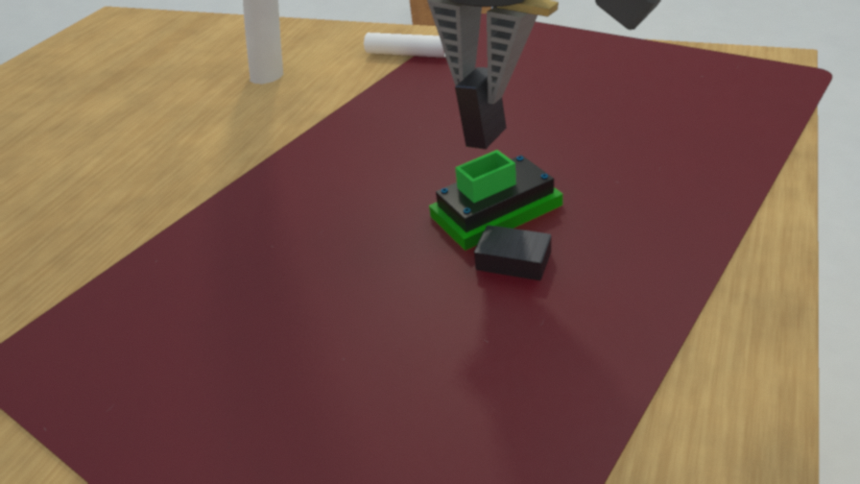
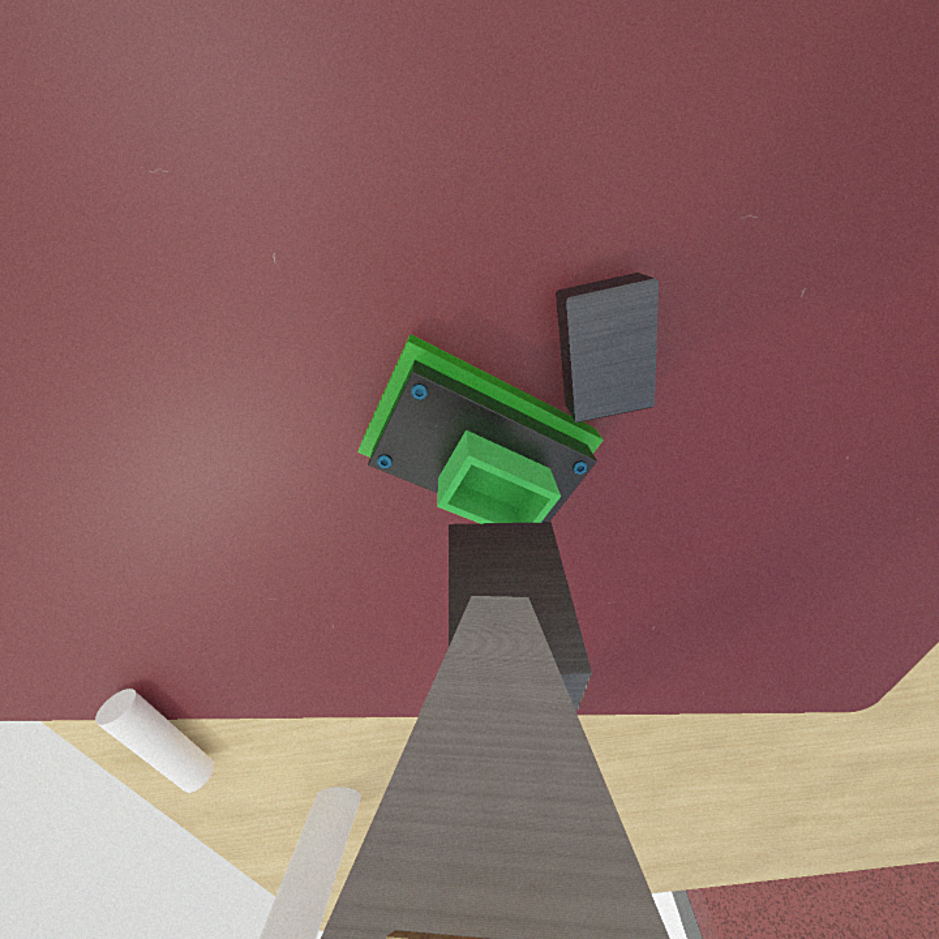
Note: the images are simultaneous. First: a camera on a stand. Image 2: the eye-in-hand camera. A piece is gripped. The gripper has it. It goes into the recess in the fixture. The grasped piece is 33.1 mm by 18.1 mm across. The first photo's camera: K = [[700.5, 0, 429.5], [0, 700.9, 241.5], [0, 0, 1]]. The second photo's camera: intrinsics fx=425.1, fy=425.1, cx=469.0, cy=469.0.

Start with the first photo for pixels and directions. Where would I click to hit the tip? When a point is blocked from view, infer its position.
(486, 138)

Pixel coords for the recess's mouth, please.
(485, 165)

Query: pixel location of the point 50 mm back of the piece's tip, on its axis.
(476, 78)

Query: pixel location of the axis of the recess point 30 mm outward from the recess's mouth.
(482, 132)

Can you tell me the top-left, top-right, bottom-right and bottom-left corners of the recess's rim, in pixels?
(460, 167), (496, 152), (510, 162), (473, 178)

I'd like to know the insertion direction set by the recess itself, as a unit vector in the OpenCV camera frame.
[0.11, 0.77, 0.63]

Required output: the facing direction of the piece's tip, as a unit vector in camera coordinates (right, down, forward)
[0.19, 0.79, 0.58]

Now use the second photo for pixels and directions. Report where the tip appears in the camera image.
(498, 540)

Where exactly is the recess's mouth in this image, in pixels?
(499, 501)

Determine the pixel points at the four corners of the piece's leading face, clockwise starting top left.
(451, 523), (547, 521), (541, 555), (452, 557)

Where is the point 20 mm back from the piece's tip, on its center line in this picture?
(504, 589)

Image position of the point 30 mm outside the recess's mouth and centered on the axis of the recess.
(508, 555)

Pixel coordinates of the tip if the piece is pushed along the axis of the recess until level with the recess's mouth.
(492, 498)

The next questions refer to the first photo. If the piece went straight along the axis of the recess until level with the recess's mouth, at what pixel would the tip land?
(488, 163)

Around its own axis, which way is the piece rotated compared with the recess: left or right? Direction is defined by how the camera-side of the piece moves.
right

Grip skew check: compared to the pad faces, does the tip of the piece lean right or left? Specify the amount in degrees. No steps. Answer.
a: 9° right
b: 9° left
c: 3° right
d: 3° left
a

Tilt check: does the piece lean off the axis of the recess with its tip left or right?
right

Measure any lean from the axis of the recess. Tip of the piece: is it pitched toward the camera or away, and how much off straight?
Toward, 3°

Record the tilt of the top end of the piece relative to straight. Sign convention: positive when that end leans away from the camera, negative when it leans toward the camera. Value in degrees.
3°

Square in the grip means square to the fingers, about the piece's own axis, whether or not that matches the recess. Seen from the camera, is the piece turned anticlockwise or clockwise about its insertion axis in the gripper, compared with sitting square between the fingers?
Clockwise

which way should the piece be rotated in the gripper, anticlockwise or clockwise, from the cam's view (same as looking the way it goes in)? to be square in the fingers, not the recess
anticlockwise

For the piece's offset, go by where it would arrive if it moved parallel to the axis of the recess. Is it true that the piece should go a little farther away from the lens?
No

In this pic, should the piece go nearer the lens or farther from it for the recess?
Nearer

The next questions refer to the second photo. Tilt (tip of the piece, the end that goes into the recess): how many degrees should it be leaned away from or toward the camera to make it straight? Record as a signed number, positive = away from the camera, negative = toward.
6°

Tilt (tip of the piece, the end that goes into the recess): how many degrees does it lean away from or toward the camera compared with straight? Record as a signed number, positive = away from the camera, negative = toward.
-6°
